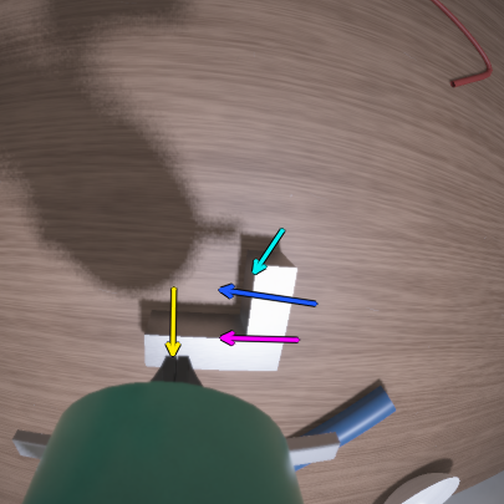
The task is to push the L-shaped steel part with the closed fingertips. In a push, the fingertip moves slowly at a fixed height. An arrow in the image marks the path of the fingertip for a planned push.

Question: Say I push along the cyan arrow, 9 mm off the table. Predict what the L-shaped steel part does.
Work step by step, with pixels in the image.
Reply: The push goes from [282, 230] to [254, 272].
In the image, it goes mostly down.
The center of mass is at [230, 324]. Projected to the push's height, it's at [229, 318].
The push's line passes through the center of mass.
Pushing down, through the center of mass, slides it with almost no turn.
Answer: It slides along with almost no turn.
